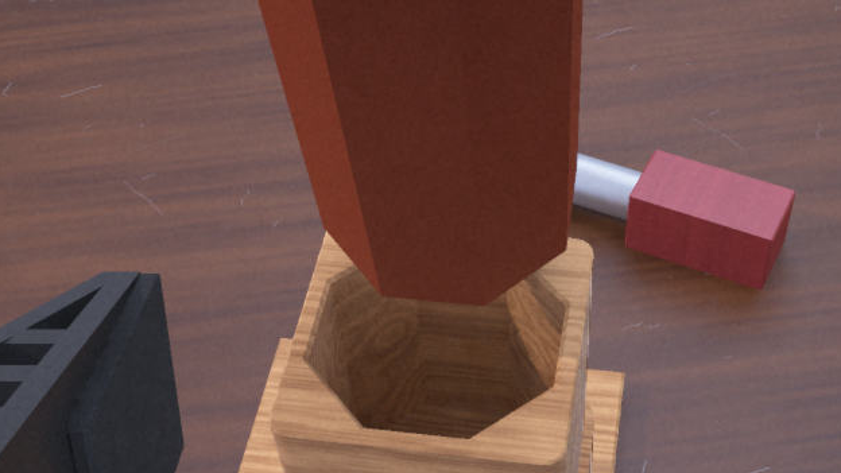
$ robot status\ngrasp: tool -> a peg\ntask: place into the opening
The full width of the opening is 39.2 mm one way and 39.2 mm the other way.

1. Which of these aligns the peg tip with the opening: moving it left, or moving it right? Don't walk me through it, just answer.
left

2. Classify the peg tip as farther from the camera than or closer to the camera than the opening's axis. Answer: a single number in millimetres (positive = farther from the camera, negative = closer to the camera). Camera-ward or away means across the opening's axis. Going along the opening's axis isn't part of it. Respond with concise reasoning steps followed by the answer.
Leading end at [451, 201], opening at [438, 330]
Gap along the axis ≈ 16.4 mm
Pushed straight in, it lands at [457, 271]
Its miss has a component of 57.4 px farther from the camera
Scale that way ≈ 4.67 px/mm
Offset = 57.4 / 4.67 = 12.3 mm
Answer: 12.3

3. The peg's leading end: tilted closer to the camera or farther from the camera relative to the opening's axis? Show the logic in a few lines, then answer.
If it were straight, the peg would be seen about 45° from end-on
It's seen about 34° from end-on
Its back end leans 45 - 34 = 11° closer to the camera, so its leading end points farther from the camera
Answer: farther

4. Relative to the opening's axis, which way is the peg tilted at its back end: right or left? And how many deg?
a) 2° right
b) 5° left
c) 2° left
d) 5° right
c

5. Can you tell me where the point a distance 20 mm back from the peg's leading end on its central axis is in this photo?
[442, 120]

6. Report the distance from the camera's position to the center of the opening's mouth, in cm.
20.3 cm

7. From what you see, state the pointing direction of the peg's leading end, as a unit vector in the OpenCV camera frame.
[0.05, 0.43, 0.90]

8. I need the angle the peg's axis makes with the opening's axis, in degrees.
11
